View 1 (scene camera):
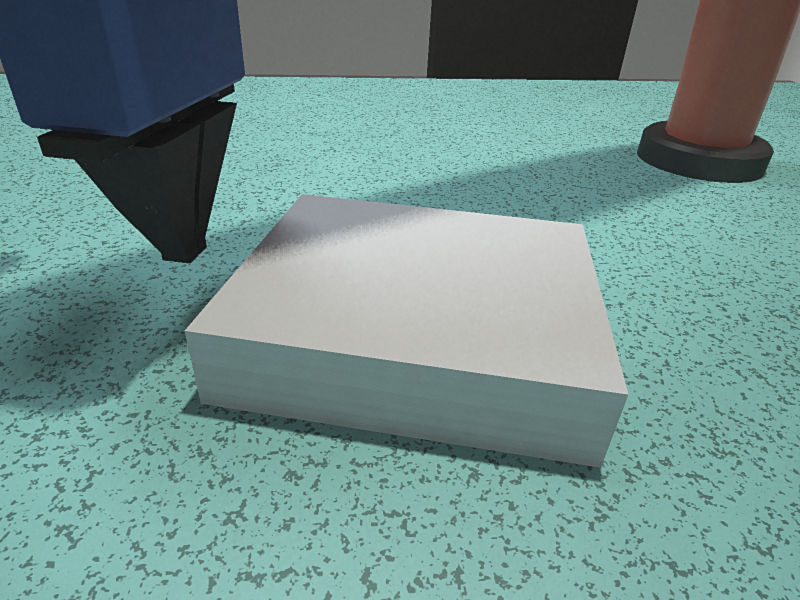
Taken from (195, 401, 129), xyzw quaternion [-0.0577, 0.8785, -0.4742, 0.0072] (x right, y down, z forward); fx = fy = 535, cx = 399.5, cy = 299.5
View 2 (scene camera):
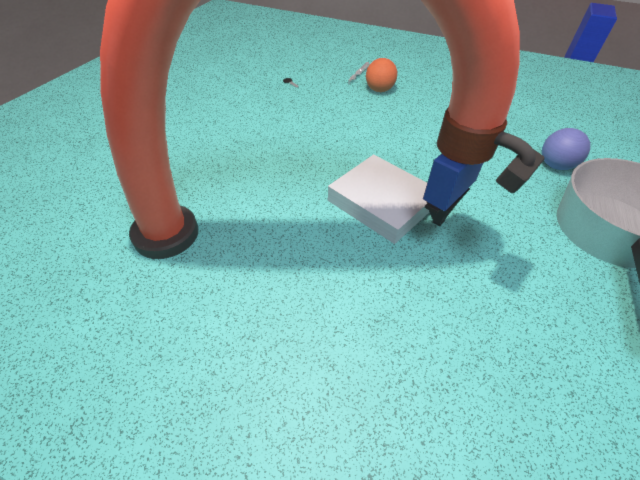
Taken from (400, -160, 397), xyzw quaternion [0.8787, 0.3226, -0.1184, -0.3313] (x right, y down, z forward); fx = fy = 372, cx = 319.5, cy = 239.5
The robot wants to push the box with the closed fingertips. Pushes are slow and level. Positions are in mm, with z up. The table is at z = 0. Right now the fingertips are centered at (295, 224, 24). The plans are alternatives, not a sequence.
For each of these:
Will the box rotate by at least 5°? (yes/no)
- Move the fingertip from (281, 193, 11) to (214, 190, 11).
yes
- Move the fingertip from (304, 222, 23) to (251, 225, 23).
no
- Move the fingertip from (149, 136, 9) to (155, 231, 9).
yes
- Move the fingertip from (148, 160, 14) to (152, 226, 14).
yes
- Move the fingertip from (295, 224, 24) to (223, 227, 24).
no
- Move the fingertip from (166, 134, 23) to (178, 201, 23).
yes
